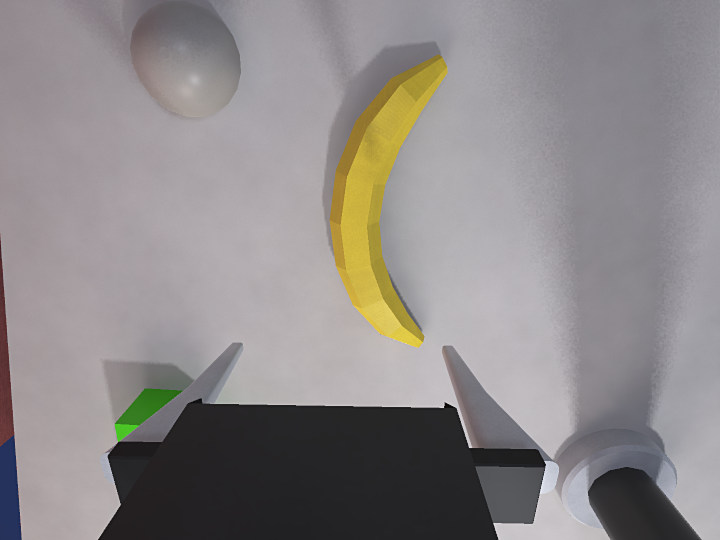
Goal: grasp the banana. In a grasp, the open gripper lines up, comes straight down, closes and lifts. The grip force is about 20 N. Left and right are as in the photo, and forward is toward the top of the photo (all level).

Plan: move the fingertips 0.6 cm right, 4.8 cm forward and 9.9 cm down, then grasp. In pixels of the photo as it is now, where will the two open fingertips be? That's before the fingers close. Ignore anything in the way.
(291, 198) and (428, 200)

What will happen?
It's held firmly, and lifts cleanly.
